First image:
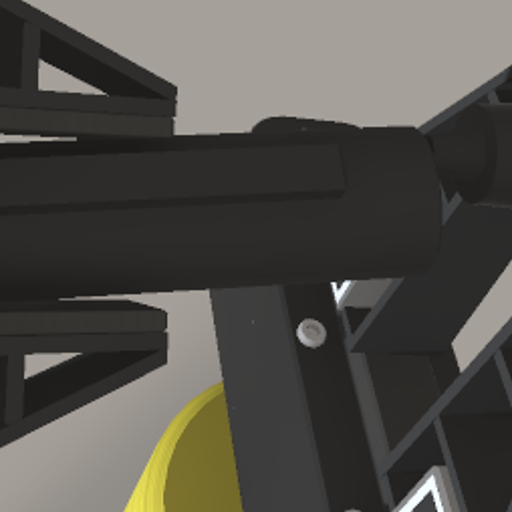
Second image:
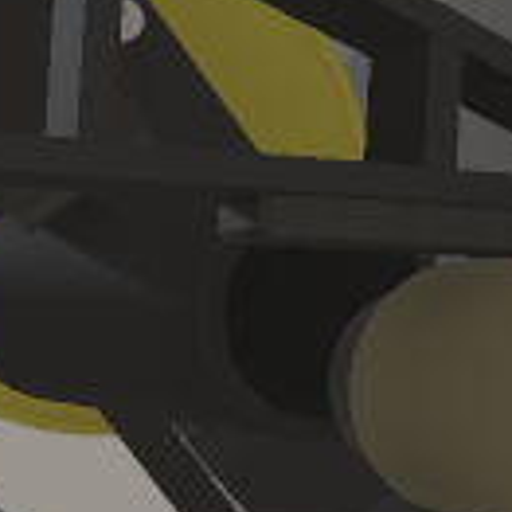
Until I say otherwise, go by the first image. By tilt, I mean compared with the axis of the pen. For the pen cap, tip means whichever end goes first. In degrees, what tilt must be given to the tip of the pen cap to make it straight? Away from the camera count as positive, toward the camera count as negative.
+5°

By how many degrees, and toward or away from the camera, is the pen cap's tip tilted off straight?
5 degrees, toward the camera.

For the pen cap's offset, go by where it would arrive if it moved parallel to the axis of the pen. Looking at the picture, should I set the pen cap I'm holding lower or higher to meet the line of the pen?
higher

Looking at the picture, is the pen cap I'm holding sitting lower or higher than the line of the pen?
lower

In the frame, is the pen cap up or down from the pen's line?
It's down from the line in the frame.

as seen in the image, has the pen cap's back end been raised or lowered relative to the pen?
it's been lowered.

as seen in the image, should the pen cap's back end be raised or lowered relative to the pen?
it should be raised.
